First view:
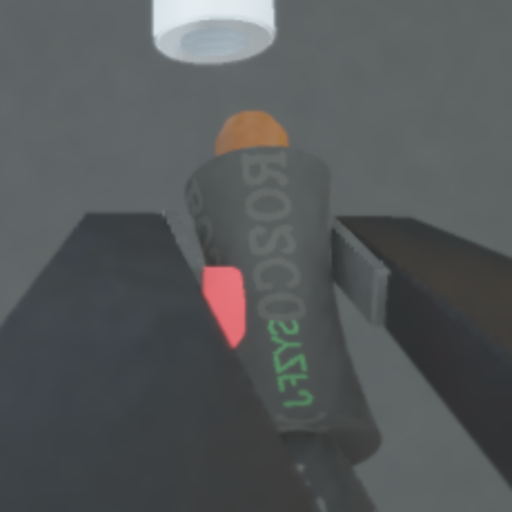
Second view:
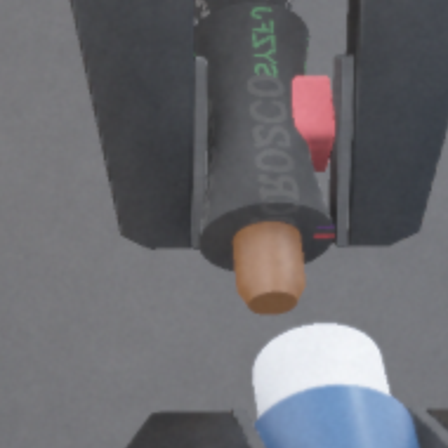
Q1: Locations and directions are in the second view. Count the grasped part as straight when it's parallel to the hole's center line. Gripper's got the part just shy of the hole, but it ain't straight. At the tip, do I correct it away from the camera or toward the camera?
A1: Toward
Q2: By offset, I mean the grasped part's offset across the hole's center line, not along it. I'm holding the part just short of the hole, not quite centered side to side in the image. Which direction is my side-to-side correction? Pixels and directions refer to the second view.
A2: Rightward.
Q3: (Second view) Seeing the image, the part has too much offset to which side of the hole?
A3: The left
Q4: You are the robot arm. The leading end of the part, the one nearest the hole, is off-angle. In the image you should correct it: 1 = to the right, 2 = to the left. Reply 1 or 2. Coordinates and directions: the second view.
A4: 1
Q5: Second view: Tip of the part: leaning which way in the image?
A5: Left
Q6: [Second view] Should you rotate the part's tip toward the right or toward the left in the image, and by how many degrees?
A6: Toward the right, 3°
